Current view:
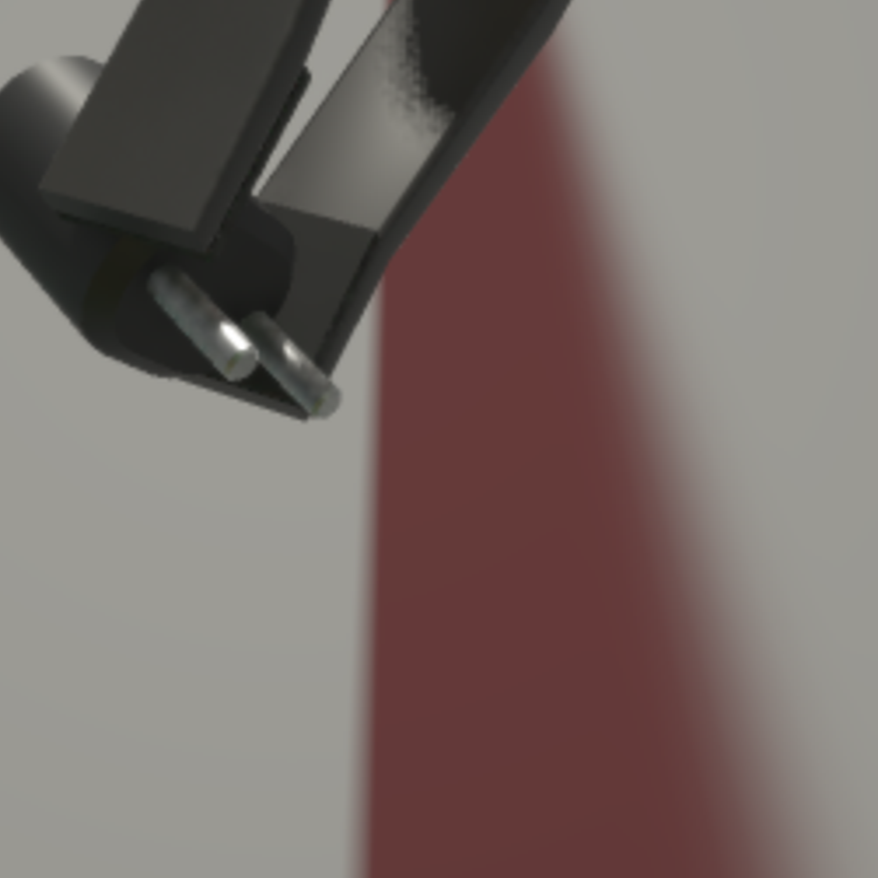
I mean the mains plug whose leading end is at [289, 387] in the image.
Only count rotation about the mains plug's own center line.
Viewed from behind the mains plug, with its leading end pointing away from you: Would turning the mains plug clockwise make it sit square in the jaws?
no
